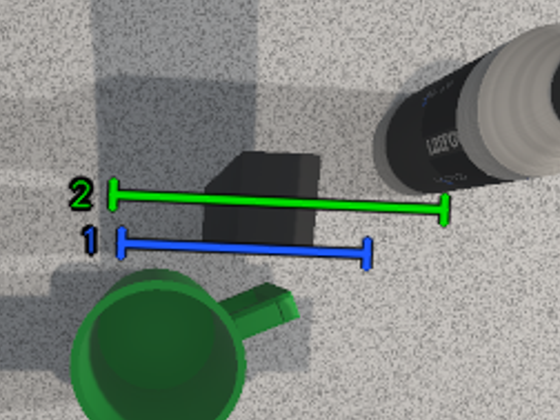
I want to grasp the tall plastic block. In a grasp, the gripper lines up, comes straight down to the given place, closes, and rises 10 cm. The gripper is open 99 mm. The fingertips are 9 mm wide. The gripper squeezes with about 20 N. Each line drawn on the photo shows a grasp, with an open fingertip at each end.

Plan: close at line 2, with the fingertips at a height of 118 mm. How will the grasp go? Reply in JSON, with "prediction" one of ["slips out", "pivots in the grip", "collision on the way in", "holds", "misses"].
{"prediction": "misses"}
